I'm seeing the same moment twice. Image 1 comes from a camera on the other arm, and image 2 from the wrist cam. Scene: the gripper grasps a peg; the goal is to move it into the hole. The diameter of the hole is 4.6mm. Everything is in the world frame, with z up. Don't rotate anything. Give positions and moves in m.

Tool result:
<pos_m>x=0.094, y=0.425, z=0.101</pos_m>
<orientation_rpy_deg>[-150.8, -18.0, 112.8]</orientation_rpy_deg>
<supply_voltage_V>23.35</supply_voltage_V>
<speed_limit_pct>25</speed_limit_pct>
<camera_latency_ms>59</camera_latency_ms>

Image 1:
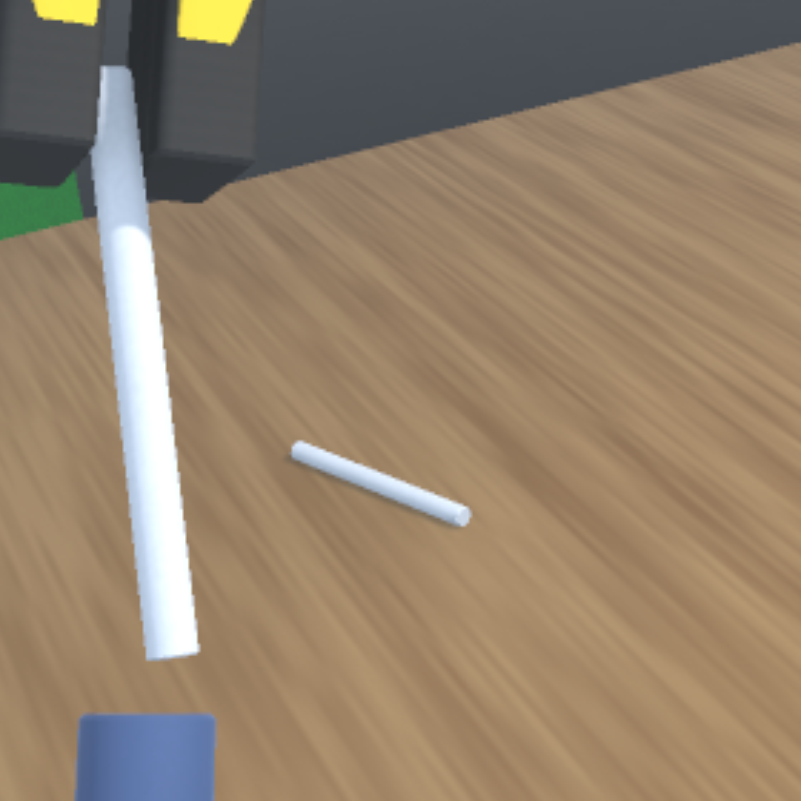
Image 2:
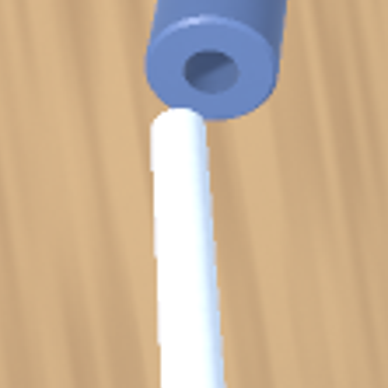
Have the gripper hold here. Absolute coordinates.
x=0.094, y=0.425, z=0.101
